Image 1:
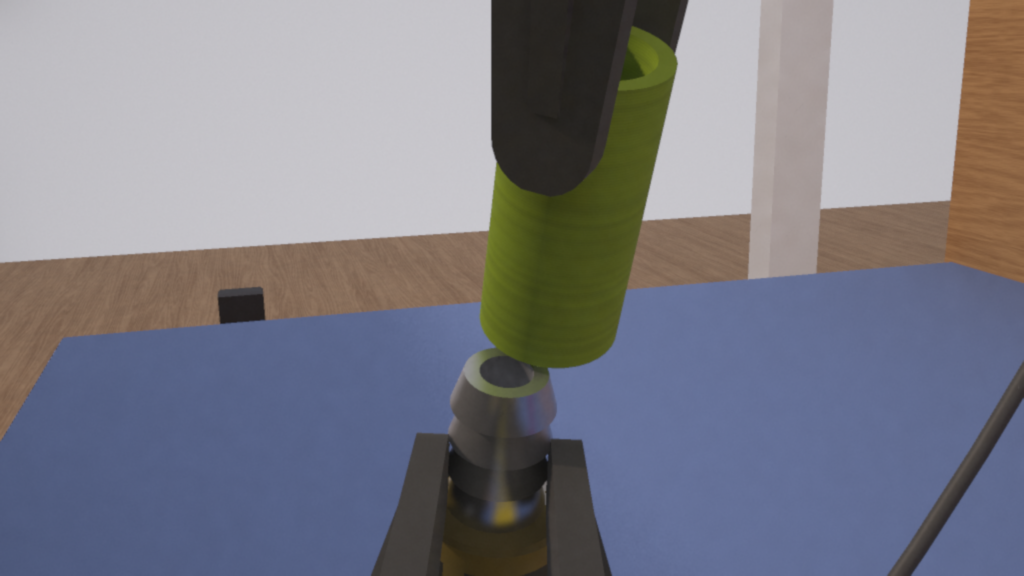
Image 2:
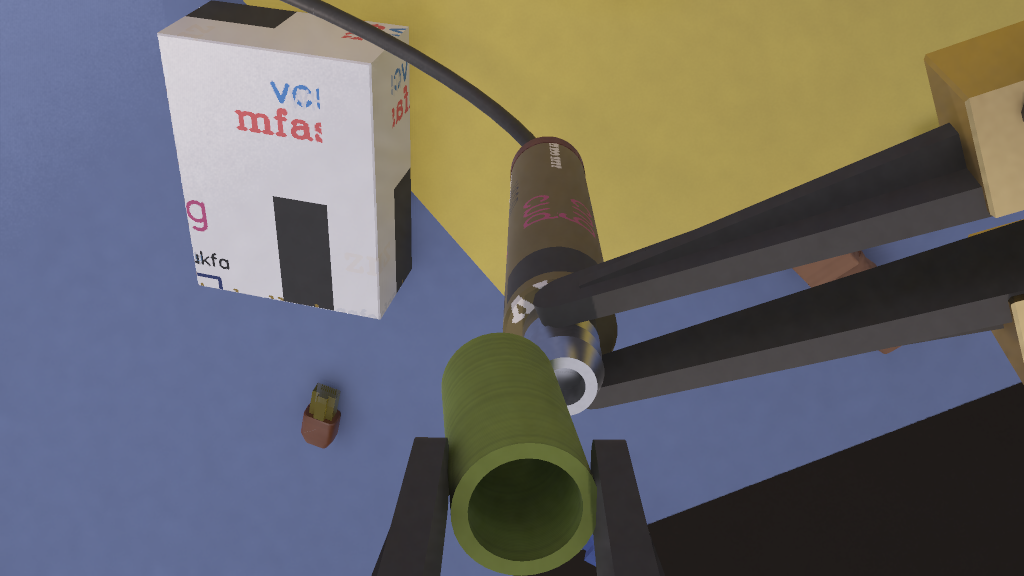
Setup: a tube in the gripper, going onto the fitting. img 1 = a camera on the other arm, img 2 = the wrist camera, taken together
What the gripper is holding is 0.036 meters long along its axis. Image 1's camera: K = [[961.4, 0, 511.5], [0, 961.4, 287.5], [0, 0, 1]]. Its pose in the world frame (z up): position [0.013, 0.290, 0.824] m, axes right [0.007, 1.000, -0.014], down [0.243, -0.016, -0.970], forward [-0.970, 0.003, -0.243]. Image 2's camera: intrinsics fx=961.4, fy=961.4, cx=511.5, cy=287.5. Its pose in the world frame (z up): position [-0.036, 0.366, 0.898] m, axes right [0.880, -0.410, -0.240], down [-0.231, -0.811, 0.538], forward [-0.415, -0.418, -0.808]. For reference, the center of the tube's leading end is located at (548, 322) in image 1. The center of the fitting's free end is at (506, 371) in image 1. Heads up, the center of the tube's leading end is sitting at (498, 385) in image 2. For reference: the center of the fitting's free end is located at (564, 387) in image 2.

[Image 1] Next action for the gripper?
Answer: Tilt the tube's tail end 8° away from the camera, pivoting on its leading end. Shift the tube 4 mm left and 9 mm towards the camera. Then slide it straight on.
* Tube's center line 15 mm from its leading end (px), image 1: (564, 221)
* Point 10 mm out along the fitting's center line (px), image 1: (513, 297)
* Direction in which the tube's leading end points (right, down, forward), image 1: [-0.10, 0.78, 0.62]
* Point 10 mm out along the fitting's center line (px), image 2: (567, 420)
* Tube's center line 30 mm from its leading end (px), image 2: (520, 485)
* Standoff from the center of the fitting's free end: 2 mm
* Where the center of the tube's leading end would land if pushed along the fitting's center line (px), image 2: (498, 380)
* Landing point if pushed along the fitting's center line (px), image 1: (546, 333)
